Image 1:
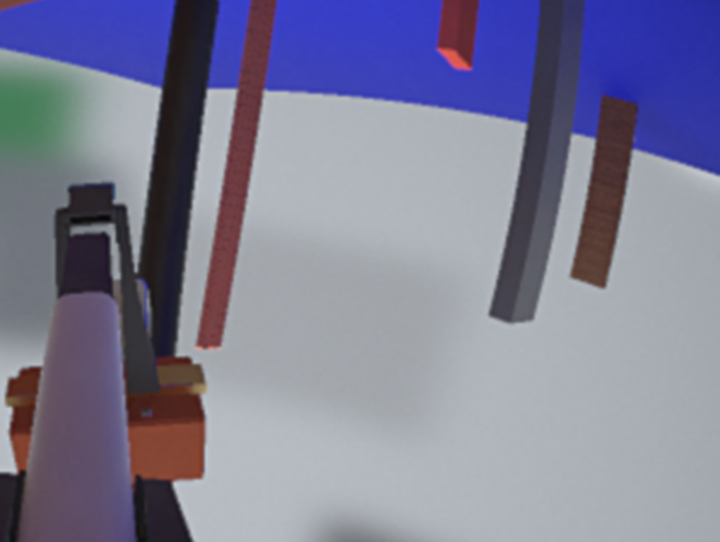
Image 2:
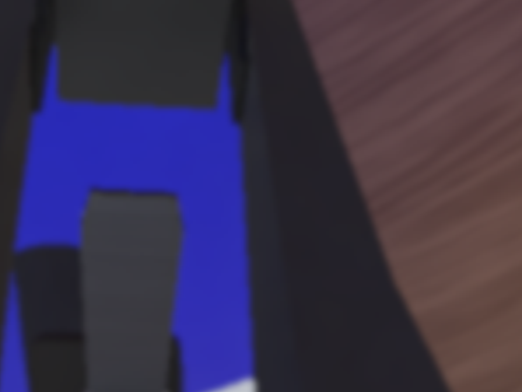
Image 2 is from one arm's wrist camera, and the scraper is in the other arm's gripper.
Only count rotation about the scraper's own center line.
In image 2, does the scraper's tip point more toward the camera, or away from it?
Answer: toward
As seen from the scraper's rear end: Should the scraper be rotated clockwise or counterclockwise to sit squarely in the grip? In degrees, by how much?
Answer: clockwise, 7 degrees
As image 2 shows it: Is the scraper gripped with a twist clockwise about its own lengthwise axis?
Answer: yes
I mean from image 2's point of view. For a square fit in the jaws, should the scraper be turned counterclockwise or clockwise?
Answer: counterclockwise
